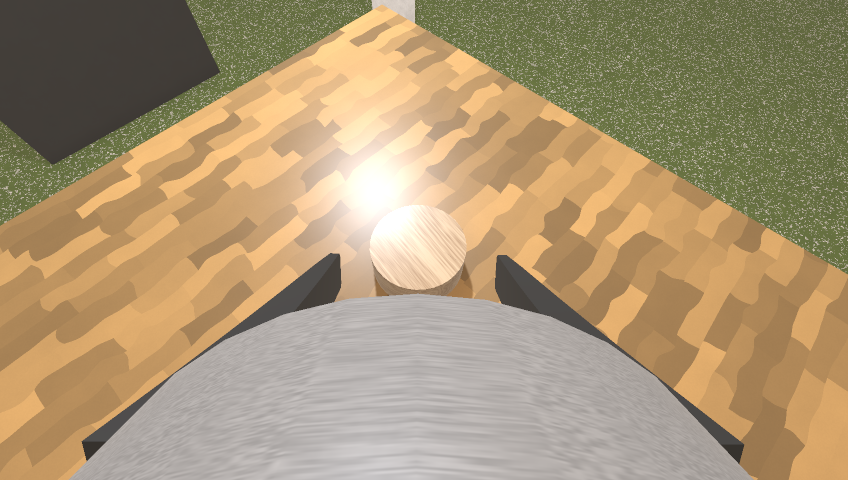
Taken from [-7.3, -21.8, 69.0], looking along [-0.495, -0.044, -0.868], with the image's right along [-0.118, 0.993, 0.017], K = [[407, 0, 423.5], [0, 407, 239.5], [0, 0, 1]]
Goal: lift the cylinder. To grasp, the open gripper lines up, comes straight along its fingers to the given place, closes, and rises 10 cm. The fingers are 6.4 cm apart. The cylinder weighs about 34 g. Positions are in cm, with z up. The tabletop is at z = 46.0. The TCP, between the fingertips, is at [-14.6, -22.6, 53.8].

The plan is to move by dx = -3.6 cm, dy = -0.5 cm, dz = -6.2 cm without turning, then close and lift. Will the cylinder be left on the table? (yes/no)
no

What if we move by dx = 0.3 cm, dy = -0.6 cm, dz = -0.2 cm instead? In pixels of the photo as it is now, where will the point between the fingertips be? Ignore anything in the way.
[402, 277]

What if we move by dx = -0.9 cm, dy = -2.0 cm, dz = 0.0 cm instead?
[375, 246]
